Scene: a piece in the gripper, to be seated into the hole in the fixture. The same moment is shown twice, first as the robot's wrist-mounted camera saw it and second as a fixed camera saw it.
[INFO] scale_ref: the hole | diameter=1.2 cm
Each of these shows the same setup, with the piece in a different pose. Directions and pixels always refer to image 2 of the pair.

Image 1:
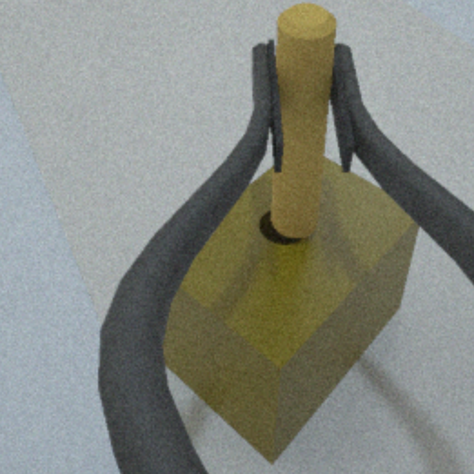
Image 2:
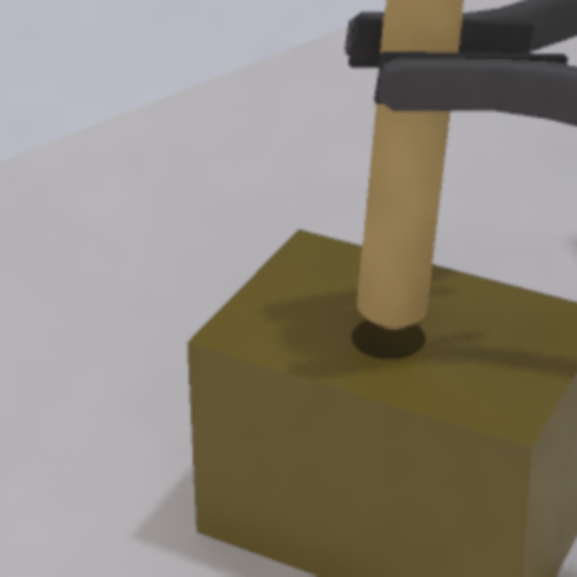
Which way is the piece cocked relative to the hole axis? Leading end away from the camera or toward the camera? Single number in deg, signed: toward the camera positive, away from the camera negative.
0
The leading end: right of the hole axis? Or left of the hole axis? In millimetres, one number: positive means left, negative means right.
0
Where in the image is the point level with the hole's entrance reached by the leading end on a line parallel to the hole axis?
(390, 326)
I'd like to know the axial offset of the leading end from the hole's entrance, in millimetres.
2 mm

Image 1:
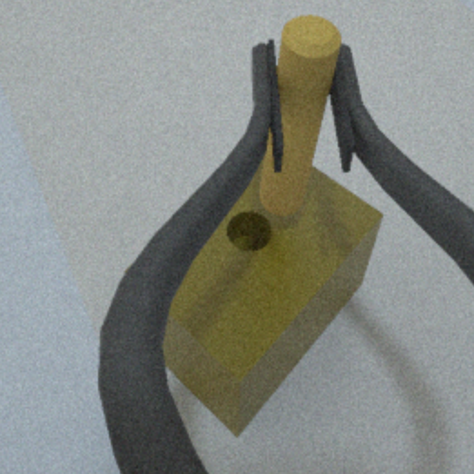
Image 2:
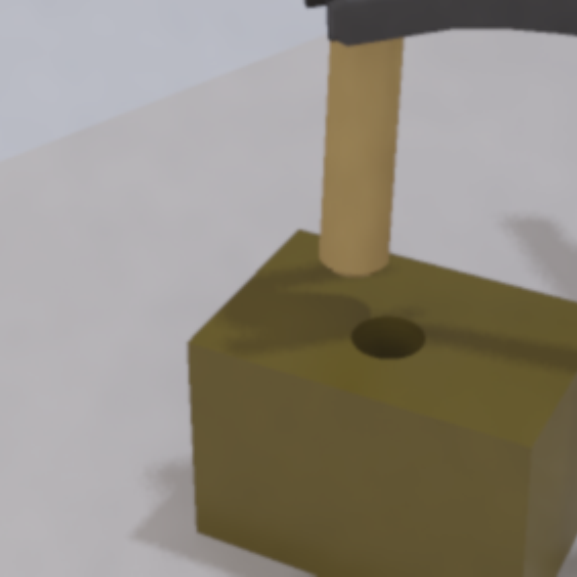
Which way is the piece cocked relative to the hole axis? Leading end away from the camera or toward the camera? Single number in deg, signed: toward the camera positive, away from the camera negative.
+3
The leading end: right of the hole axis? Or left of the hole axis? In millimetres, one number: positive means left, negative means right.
+6
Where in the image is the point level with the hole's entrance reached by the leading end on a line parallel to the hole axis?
(353, 313)
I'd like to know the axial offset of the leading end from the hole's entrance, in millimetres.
9 mm

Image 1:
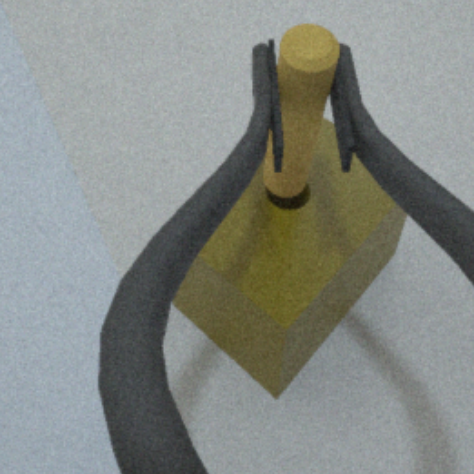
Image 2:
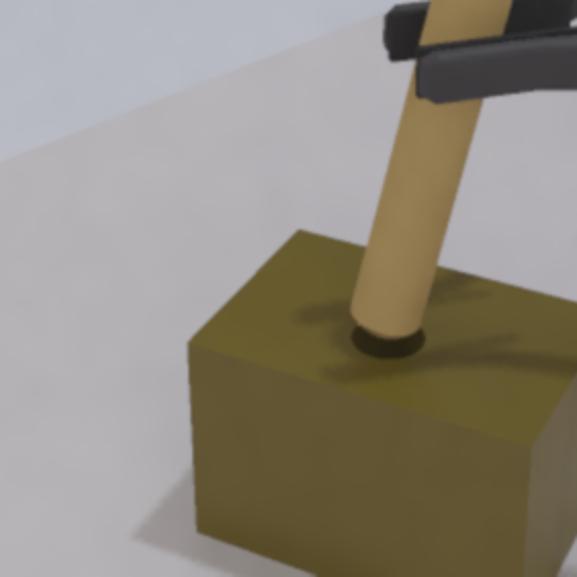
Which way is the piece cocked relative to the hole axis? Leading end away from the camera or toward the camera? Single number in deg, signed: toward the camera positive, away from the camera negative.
+4
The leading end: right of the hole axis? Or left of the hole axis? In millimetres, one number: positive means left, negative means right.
+1
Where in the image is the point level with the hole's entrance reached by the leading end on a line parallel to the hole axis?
(382, 342)
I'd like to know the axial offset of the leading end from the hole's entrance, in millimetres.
3 mm

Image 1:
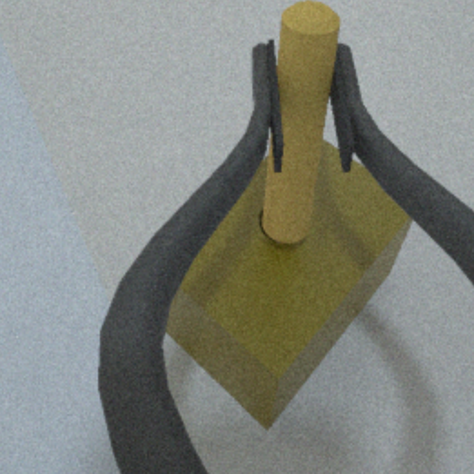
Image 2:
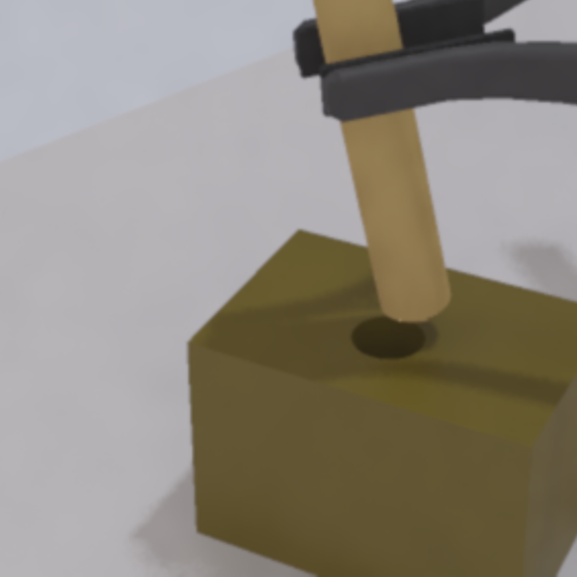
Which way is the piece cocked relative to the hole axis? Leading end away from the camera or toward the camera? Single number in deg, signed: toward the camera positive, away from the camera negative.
-3
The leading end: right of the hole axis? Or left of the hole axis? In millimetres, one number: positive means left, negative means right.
-5
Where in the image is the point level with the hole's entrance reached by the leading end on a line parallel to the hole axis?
(416, 332)
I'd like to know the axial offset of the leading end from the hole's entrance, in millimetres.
5 mm
